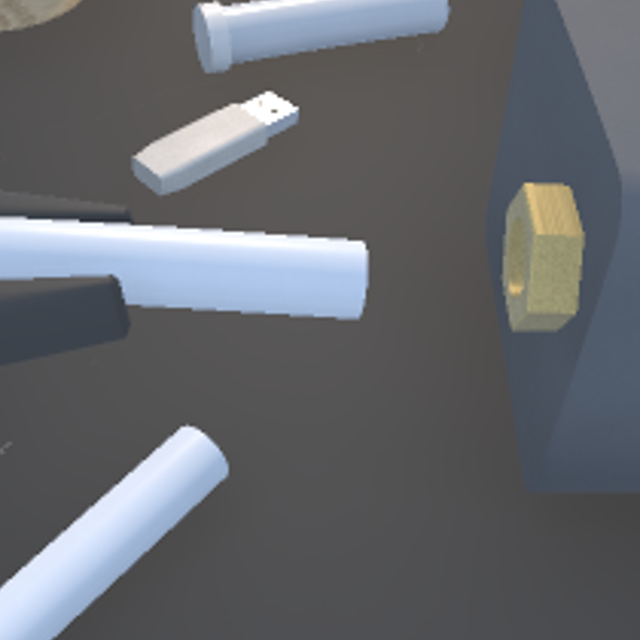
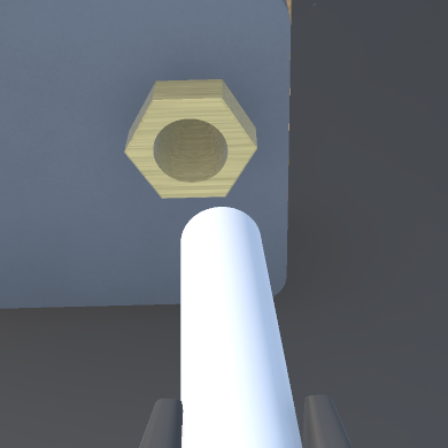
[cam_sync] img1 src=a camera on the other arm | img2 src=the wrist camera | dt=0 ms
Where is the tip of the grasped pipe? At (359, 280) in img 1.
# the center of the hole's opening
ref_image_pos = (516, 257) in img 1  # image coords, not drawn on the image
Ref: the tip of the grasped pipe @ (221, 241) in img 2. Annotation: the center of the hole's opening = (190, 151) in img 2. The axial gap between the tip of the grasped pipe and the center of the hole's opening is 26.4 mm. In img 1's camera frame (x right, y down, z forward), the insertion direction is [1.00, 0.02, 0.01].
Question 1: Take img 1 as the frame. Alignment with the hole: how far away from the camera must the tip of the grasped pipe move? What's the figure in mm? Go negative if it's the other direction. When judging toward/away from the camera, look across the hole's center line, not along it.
4

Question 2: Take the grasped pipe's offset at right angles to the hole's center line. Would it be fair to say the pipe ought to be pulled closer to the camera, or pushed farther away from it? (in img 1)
pushed

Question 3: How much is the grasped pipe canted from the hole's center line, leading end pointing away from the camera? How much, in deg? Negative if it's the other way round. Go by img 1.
7

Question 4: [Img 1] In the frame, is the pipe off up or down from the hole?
down

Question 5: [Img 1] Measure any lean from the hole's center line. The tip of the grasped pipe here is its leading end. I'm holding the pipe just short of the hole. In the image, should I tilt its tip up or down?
Up

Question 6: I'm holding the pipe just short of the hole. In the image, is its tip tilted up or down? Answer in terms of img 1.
Down
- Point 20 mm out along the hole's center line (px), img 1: (397, 253)
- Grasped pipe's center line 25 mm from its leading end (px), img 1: (203, 269)
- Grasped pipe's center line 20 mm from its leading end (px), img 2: (229, 323)
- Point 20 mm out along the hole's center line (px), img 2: (185, 215)
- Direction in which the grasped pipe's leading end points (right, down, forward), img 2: [-0.06, -0.40, 0.92]
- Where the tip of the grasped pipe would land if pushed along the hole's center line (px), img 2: (221, 153)
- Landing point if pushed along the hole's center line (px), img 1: (520, 284)
